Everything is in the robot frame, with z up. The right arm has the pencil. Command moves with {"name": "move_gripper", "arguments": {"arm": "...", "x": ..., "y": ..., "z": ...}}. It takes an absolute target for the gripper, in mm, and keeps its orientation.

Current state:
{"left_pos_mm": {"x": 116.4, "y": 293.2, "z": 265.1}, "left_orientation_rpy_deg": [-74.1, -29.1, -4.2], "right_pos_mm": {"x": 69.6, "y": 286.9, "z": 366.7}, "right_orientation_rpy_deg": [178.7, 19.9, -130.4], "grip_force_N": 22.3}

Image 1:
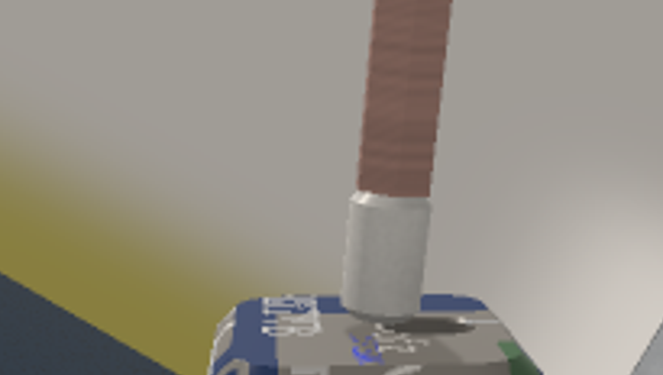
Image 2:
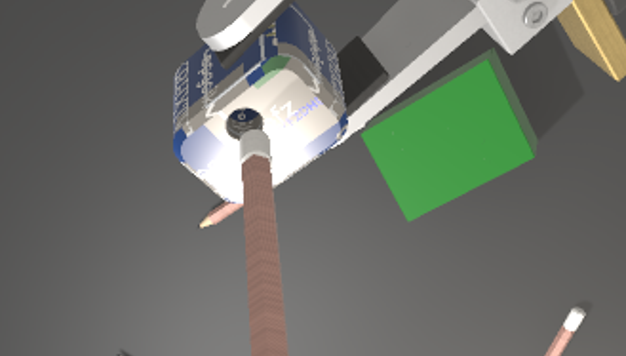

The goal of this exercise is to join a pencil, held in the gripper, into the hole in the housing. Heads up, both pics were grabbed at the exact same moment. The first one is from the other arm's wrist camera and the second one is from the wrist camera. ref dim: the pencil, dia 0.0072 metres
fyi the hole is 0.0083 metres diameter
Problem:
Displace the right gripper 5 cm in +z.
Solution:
{"name": "move_gripper", "arguments": {"arm": "right", "x": 69.6, "y": 286.9, "z": 416.7}}

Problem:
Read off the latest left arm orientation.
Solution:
[-74.1, -29.1, -4.2]
